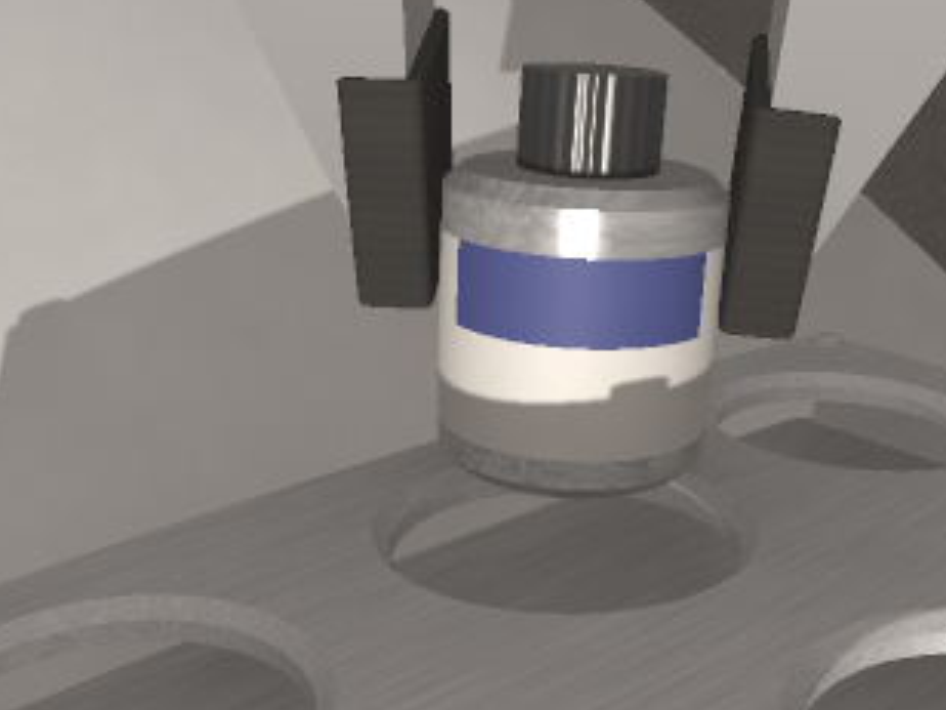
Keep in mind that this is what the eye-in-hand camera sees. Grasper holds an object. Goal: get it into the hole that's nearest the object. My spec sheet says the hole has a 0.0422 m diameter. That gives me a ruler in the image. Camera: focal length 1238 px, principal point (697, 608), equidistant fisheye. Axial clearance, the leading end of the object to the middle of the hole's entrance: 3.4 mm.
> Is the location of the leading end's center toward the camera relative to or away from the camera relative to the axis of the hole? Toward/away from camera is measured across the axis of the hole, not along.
Away
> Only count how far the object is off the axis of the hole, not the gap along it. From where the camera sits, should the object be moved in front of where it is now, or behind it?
in front
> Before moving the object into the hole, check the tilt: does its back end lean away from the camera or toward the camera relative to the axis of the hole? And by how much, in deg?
Toward, 2°
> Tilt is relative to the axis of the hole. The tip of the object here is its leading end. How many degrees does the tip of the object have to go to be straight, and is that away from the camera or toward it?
2°, toward the camera
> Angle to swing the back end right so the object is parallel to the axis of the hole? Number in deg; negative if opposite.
-2
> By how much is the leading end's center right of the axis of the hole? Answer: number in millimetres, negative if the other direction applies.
0.4
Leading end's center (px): (570, 450)
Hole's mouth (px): (565, 522)
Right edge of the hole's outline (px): (741, 525)
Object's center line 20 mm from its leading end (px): (579, 300)
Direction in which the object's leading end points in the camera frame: [-0.09, 0.87, 0.48]
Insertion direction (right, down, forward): [-0.06, 0.88, 0.46]
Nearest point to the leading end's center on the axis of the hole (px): (566, 496)
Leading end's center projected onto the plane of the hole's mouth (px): (569, 474)
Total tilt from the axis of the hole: 2°
